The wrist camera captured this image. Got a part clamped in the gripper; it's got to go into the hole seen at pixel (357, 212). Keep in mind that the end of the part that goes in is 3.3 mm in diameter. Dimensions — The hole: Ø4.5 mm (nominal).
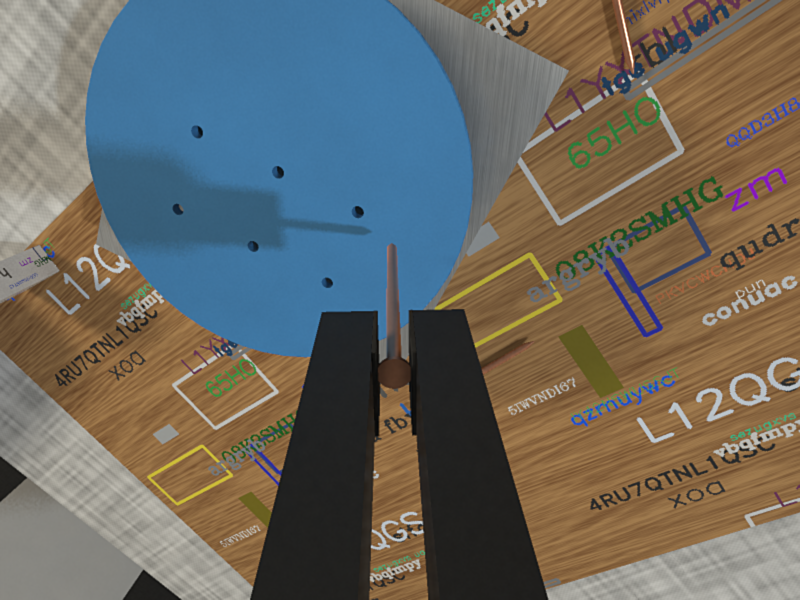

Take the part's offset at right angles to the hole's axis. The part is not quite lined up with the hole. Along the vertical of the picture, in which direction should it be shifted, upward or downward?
Upward
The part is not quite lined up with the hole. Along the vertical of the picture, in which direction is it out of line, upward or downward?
Downward
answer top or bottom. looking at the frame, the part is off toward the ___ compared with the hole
bottom
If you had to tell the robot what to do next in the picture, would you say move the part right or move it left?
I'd say move it left.
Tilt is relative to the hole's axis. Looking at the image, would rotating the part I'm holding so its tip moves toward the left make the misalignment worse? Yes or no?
Yes
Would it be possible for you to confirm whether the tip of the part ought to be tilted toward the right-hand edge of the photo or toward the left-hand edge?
It ought to be tilted toward the right-hand edge.
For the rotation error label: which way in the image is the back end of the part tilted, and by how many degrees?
Right, 10.9°
